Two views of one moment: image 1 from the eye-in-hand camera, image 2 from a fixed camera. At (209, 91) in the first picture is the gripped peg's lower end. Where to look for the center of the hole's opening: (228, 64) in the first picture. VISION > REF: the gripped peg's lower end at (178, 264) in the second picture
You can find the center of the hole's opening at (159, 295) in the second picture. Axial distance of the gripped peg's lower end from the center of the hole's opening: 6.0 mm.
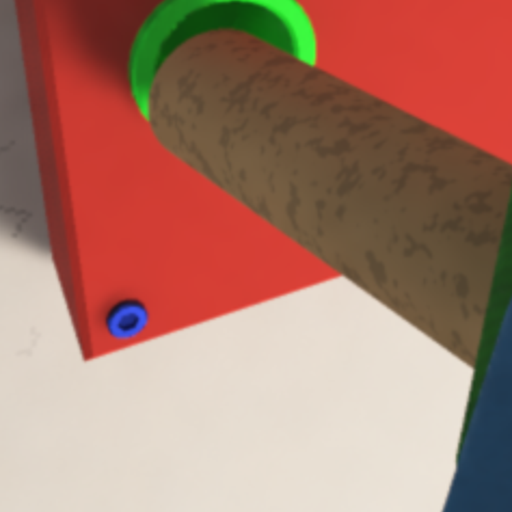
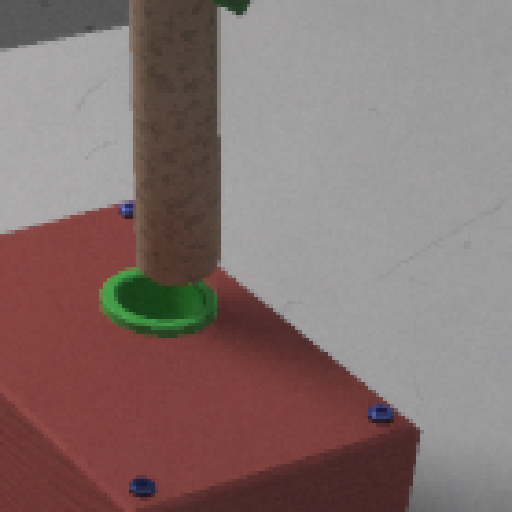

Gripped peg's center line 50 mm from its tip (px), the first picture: (441, 230)
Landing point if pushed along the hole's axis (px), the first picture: (197, 73)
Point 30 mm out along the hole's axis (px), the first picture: (302, 165)
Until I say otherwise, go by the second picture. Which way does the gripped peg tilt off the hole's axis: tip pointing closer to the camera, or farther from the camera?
Farther
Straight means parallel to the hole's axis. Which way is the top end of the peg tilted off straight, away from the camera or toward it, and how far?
Toward the camera, 10 degrees
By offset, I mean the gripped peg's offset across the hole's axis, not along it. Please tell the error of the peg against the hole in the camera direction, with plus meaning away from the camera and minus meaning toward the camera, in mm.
+2 mm
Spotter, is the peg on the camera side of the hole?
No
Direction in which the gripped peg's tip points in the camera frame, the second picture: [0.12, 0.71, 0.69]
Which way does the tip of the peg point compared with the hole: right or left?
Right
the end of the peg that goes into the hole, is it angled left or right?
right
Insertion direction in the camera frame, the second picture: [-0.01, 0.82, 0.58]
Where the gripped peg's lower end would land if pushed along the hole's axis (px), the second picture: (175, 290)
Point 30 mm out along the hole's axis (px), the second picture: (174, 161)
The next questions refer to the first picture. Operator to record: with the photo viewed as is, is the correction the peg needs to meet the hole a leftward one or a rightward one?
Rightward
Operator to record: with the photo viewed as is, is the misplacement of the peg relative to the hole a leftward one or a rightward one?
Leftward
